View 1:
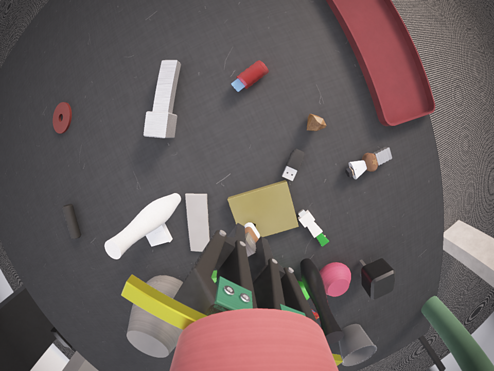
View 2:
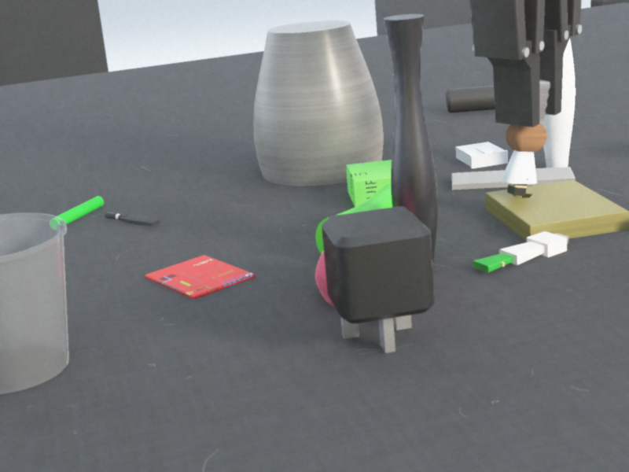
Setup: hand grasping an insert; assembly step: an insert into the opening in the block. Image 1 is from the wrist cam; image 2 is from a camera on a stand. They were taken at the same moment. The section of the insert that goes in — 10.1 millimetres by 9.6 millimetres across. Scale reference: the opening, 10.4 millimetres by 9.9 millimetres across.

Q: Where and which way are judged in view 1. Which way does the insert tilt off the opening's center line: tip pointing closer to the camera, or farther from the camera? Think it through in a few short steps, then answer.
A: If it were straight, the insert would be seen about 25° from end-on
It's seen about 15° from end-on
Its tail end leans 25 - 15 = 10° closer to the camera, so its tip points farther from the camera
Answer: farther
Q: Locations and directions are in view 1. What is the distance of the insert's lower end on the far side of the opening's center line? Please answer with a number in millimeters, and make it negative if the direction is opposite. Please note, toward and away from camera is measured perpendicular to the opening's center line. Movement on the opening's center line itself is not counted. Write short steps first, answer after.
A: View 1: tip at (252, 229), opening at (251, 226)
View 2: tip at (516, 193), opening at (522, 195)
Let g be the gap along the axis, d the offset away from view 1's camera, and s the offset to the right in view 1
s ≈ 1.1 mm
In view 1 it looks 3.4 mm out along the axis: 0.4 g + 0.91 d - 0.01 s = 3.4
In view 2 it looks 1.0 mm out along the axis: 0.96 g - 0.01 d - 0.29 s = 1.0
Solving: g = 1.4 mm, d = 3.1 mm
Answer: +3.1
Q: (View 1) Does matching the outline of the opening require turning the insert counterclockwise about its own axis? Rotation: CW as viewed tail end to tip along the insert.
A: no
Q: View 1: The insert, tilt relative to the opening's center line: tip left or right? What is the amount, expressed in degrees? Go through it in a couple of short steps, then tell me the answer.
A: Tip at (252, 229)
50 mm back along its center line: (247, 244)
If it were straight, that would be at (251, 254)
The difference has a component of 4.5 px left
At about 1.19 px/mm, that's 4.5 / 1.19 = 3.8 mm
Its tail end leans asin(3.8 / 50) = 4° that way, so its tip points right
Answer: right, 4°
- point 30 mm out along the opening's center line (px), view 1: (250, 239)
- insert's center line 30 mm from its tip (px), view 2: (525, 138)
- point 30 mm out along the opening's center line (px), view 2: (521, 140)
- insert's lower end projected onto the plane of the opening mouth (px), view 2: (516, 196)
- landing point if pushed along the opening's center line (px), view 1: (252, 229)
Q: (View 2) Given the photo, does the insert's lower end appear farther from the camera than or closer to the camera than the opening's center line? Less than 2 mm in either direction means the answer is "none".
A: none
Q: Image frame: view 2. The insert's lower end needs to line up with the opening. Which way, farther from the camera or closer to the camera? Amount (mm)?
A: farther, 1.2 mm
